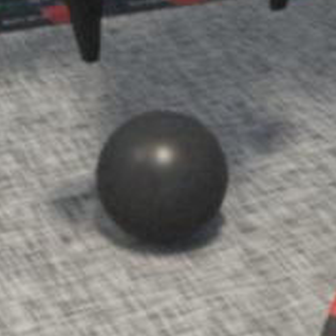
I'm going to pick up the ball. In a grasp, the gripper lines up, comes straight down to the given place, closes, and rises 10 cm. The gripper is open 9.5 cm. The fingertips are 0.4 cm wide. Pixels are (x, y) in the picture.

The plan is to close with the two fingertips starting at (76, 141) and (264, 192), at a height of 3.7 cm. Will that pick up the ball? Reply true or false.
true
